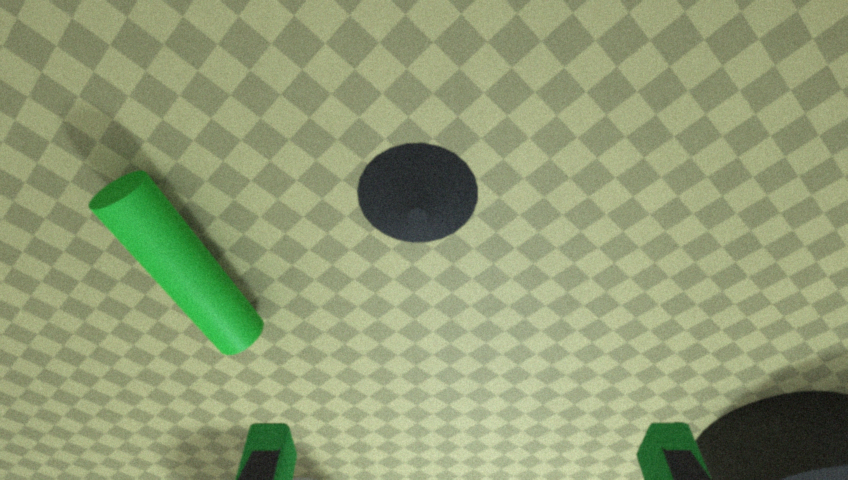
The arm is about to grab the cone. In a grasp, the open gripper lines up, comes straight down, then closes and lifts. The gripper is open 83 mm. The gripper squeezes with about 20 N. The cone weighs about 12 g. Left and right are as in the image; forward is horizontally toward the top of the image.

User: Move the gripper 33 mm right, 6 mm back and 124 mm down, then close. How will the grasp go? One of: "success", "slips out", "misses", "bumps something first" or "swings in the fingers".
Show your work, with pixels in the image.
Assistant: Open fingertips: [427, 178] and [625, 177]
Their height above the table: 8 mm
Way in: a finger hits the cone at [419, 197].
Answer: bumps something first
